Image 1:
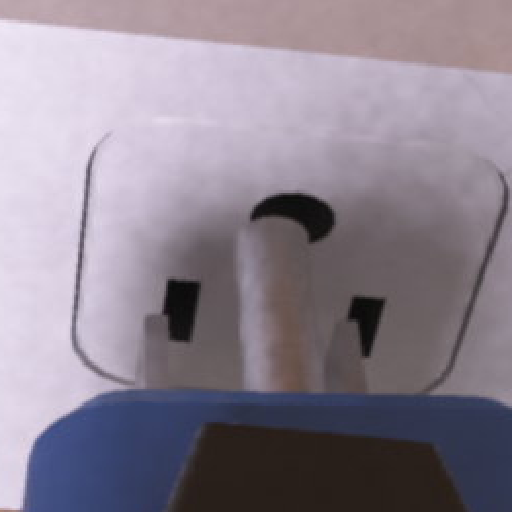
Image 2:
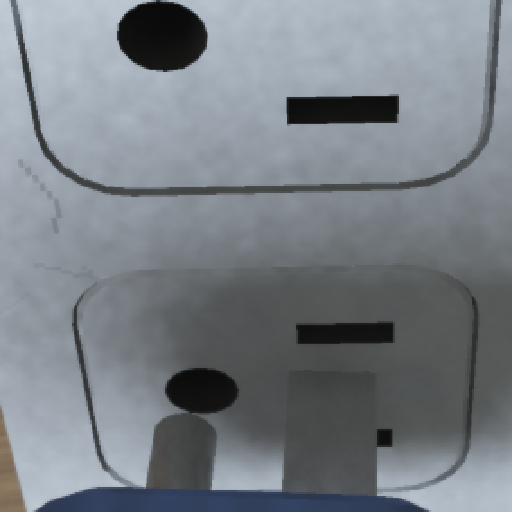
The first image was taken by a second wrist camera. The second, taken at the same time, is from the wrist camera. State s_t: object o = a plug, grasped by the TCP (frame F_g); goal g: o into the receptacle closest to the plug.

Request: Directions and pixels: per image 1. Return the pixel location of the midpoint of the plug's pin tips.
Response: [256, 294]
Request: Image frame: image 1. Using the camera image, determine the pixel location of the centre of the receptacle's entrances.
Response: [280, 274]
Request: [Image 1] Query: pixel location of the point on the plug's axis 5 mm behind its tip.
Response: [261, 360]
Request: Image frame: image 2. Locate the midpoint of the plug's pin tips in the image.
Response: [263, 432]
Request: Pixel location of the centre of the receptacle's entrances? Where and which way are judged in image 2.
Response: [279, 389]
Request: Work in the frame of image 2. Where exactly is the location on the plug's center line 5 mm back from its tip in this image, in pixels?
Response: [259, 487]
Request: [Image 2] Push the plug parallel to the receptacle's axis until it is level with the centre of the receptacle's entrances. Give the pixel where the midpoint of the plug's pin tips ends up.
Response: [264, 403]
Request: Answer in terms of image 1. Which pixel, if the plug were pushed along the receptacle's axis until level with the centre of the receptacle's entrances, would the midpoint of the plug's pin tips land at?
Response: [257, 261]
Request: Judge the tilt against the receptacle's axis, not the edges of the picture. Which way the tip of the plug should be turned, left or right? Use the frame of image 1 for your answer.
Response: It should be turned to the right.
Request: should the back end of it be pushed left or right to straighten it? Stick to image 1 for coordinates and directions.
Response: left
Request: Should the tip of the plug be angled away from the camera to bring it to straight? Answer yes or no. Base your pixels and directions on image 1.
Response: no
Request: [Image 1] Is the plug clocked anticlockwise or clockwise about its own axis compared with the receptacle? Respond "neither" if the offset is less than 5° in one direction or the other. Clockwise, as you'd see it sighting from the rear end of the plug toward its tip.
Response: neither
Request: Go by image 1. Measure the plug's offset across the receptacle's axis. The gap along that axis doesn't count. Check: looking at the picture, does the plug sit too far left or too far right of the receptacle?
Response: Too far left
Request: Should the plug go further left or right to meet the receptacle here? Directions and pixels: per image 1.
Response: right
